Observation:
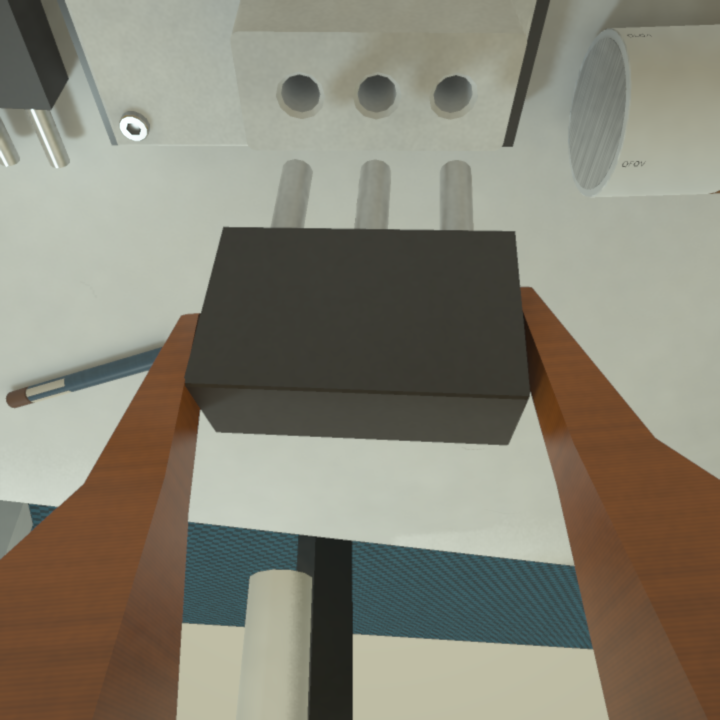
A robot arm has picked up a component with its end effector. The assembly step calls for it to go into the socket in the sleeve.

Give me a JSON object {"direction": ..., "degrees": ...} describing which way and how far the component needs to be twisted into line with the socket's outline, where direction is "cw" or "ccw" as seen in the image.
{"direction": "cw", "degrees": 4}

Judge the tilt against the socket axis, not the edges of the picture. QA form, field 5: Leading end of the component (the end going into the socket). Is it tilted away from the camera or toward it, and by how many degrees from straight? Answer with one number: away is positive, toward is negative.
-5°

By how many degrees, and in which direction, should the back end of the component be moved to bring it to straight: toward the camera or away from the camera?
5°, toward the camera

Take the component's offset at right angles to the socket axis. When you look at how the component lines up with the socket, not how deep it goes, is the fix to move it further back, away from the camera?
No

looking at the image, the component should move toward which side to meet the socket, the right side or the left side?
the right side

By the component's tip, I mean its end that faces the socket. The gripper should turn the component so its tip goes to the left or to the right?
So the tip goes to the left.
